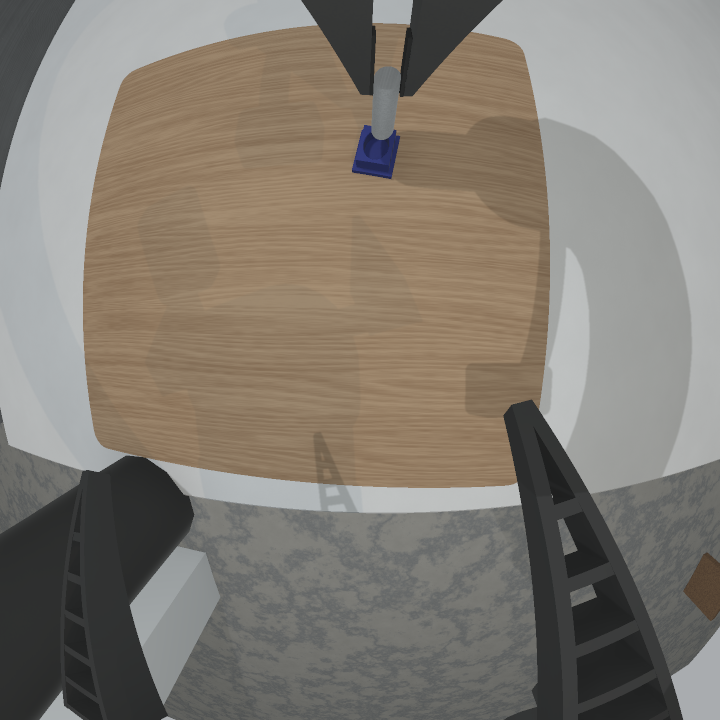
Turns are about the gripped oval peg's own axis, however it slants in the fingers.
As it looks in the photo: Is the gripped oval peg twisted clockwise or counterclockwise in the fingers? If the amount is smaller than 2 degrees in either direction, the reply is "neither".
clockwise
